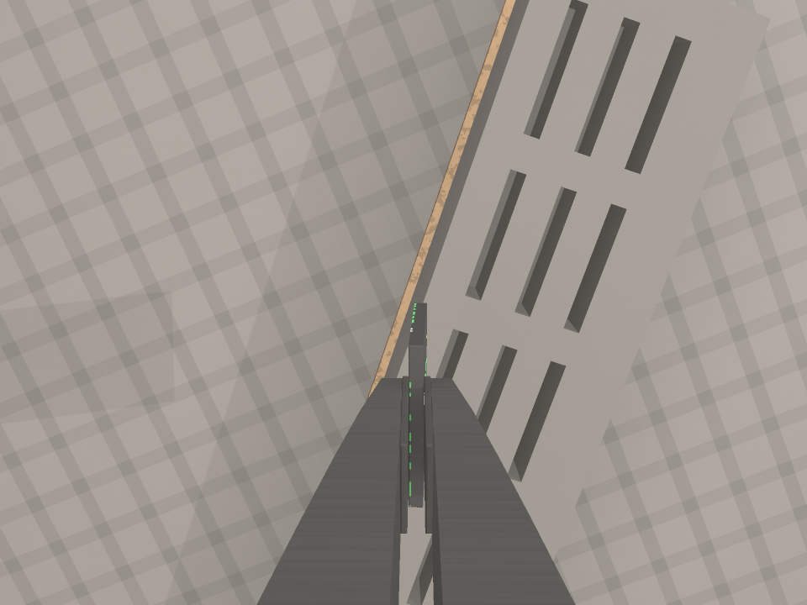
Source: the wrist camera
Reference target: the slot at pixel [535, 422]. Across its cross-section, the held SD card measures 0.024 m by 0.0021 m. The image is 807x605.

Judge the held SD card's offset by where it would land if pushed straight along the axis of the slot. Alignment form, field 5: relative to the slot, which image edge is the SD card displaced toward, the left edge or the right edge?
Left edge
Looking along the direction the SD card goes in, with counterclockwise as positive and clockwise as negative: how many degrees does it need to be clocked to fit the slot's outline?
-19°
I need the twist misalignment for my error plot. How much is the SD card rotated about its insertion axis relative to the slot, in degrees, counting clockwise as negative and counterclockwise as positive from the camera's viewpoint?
19°
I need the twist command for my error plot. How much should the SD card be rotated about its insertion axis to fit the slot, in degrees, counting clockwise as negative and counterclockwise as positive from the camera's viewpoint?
-19°
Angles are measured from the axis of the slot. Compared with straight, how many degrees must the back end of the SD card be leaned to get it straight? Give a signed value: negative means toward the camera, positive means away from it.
+2°
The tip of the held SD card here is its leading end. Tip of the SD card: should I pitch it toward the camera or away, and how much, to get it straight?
Toward, 2°
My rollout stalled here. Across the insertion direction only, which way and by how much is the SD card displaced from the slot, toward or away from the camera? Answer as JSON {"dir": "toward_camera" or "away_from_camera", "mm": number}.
{"dir": "toward_camera", "mm": 21}
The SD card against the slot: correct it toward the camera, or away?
away
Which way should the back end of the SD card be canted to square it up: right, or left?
It should be canted right.
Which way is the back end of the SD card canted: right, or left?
It's canted left.
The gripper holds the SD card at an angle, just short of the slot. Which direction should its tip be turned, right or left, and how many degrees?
Left, 2 degrees
